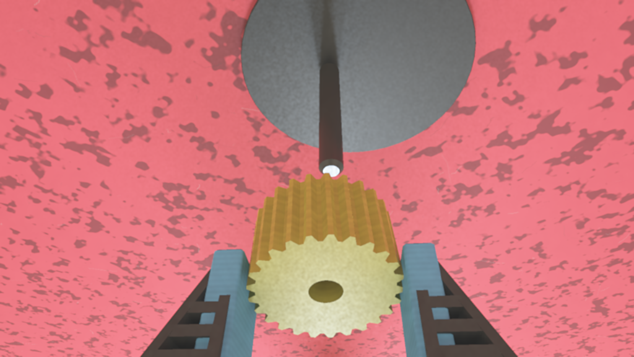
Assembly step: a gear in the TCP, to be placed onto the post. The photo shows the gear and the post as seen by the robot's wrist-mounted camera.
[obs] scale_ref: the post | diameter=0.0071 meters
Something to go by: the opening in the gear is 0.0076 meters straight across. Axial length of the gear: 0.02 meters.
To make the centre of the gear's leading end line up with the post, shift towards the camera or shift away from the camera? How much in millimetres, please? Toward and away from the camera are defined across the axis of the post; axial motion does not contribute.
towards, 2 mm
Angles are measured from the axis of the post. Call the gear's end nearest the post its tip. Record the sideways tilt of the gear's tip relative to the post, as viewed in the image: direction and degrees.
Left, 2°
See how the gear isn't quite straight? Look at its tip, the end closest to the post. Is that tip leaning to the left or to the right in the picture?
Left
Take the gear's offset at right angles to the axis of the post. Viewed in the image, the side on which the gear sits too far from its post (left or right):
Left
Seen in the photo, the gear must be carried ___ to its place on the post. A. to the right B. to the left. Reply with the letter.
A
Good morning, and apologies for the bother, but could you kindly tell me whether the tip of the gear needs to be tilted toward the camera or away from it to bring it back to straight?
Toward
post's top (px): (331, 171)
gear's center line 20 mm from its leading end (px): (325, 290)
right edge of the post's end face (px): (339, 171)
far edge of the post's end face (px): (331, 176)
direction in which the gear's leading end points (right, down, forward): [-0.02, -0.59, 0.81]
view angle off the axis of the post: 47°
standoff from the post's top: 18 mm
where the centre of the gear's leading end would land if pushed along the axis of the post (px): (322, 175)
